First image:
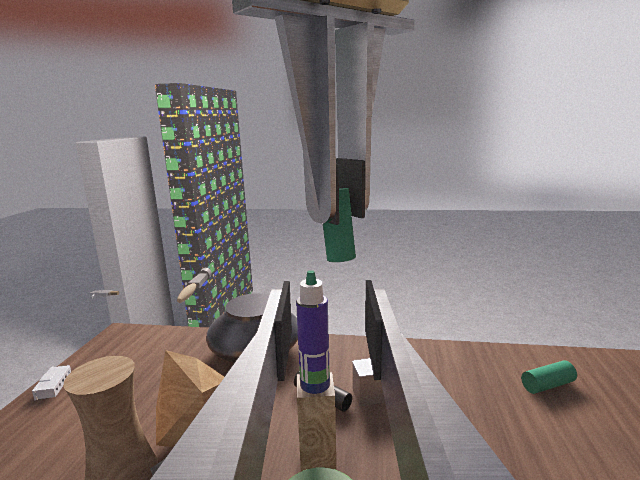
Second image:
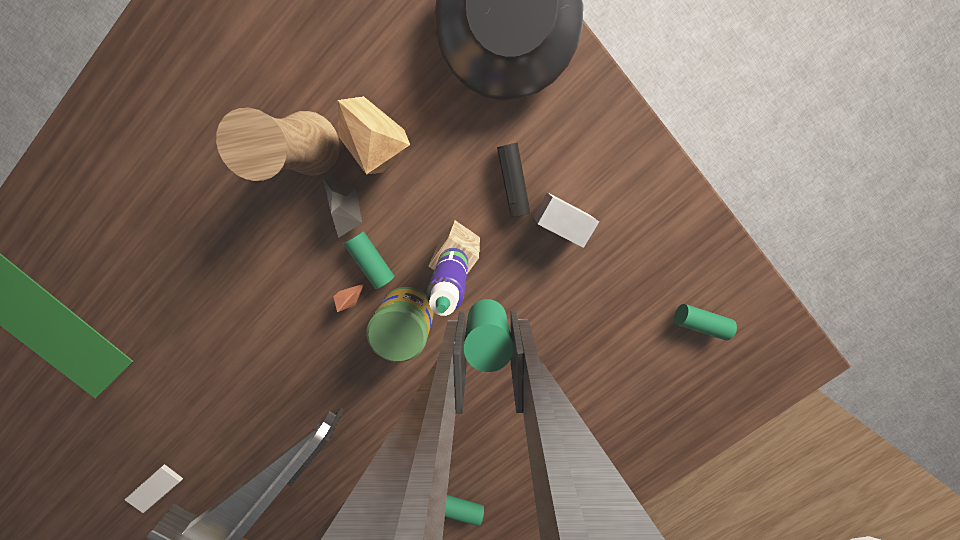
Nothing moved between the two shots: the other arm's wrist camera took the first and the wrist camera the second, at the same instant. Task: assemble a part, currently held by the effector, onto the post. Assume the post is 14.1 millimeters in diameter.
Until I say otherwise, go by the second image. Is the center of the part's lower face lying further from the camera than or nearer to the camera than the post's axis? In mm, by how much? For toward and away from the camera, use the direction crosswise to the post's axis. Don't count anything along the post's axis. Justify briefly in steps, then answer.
The second image: leading end at (487, 318), post at (441, 309)
The first image: leading end at (341, 258), post at (310, 271)
Let g be the gap along the axis, d the offset away from the second image's camera, and s the offset to the right in the second image
s ≈ 20.9 mm
In the second image it looks -1.0 mm out along the axis: 0.4 g + 0.91 d - 0.13 s = -1.0
In the first image it looks 6.8 mm out along the axis: 0.93 g - 0.32 d + 0.18 s = 6.8
Solving: g = 3.4 mm, d = 0.4 mm
Answer: 0.4 mm further

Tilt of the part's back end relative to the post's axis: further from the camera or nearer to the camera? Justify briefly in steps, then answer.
If it were straight, the part would be seen about 24° from end-on
It's seen about 15° from end-on
Its back end leans 24 - 15 = 9° nearer to the camera, so its leading end points further from the camera
Answer: nearer

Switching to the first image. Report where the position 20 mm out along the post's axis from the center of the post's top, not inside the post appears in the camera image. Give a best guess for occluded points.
(309, 238)

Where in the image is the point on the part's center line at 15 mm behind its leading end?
(338, 234)

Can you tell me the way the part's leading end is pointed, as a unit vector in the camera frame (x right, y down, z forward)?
[0.12, 0.98, 0.17]

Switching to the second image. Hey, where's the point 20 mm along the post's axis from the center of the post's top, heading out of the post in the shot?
(436, 327)

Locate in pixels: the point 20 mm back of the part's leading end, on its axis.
(487, 331)

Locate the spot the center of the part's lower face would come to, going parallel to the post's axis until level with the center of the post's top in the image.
(487, 315)

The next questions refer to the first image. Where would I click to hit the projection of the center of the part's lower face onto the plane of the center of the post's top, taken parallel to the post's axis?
(341, 264)
